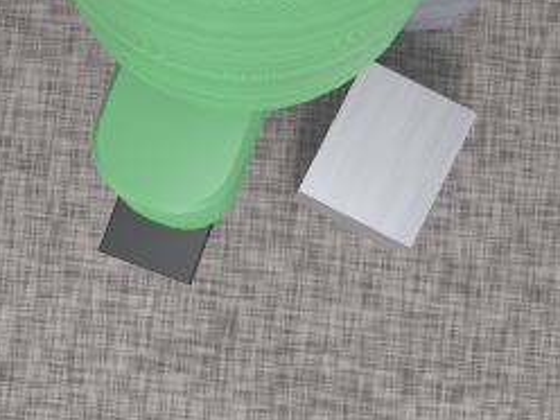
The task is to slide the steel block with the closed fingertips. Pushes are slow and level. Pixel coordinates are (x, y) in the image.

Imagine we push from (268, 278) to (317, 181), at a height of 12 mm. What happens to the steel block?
It slides, and turns clockwise by about 15° (seen from above).
